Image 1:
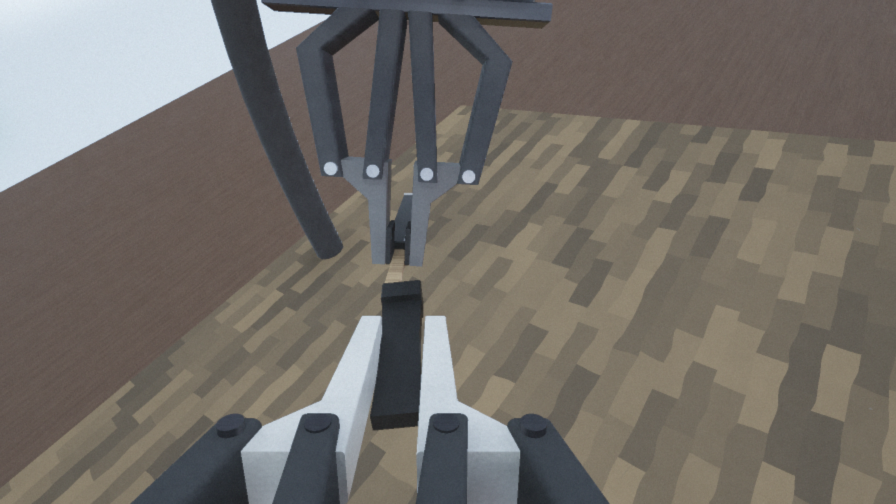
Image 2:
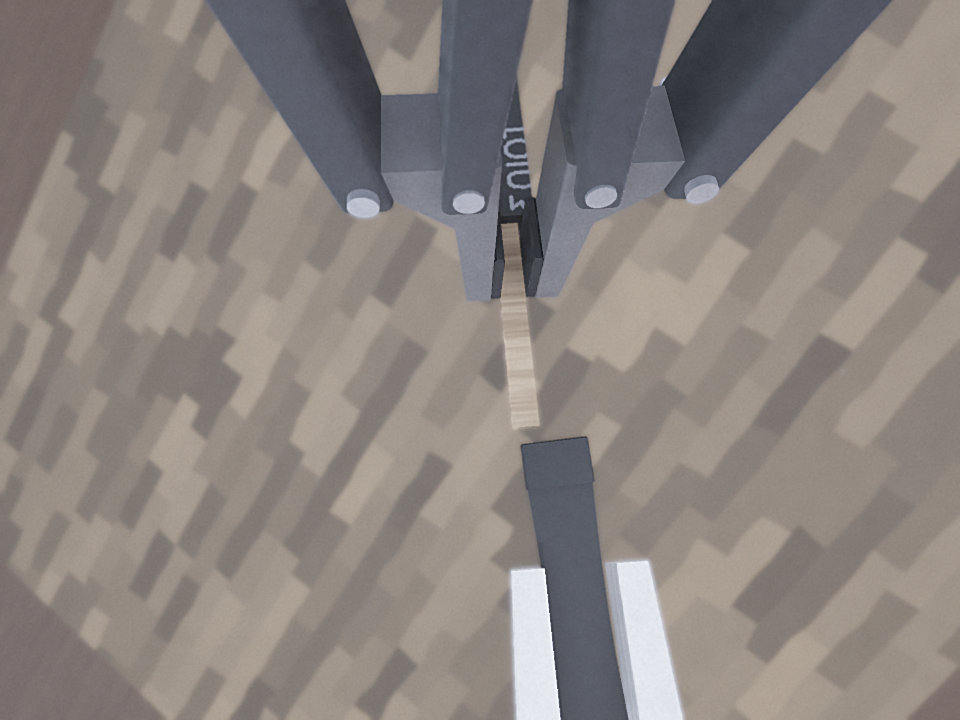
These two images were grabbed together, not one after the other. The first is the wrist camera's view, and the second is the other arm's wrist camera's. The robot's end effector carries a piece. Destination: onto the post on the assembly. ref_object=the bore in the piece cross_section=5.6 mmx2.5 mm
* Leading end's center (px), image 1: x=403, y=292
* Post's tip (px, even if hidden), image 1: x=389, y=295
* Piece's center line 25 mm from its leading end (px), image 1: x=400, y=343
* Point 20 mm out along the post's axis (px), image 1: x=382, y=322
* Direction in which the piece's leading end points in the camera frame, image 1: [-0.05, -0.47, 0.88]
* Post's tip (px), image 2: x=526, y=427
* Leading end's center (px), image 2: x=552, y=439
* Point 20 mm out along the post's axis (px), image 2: x=537, y=537
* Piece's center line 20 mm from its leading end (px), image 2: x=569, y=551
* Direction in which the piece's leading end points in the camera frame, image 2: [-0.12, -0.98, 0.17]
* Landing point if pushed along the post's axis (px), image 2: x=550, y=423
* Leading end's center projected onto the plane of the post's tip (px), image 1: x=403, y=289
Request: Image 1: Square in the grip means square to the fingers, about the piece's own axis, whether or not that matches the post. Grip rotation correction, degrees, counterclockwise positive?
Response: -5°
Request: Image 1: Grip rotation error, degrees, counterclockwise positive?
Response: +5°
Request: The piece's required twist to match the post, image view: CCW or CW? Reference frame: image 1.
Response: CW
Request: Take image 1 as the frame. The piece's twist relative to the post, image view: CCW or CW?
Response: CCW
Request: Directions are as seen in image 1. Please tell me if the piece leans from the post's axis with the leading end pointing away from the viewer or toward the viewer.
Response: Toward
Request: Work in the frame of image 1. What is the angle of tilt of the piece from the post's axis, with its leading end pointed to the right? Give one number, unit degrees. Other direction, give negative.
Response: -5
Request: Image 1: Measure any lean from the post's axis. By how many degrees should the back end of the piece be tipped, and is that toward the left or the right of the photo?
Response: 5°, toward the left.
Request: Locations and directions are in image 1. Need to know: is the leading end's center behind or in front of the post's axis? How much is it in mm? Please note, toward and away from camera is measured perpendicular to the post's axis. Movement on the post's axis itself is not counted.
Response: 3.0 mm in front
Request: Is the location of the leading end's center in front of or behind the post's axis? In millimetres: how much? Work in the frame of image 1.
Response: 3.0 mm in front
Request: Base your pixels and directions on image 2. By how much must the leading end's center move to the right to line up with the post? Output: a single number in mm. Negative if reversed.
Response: -4.8
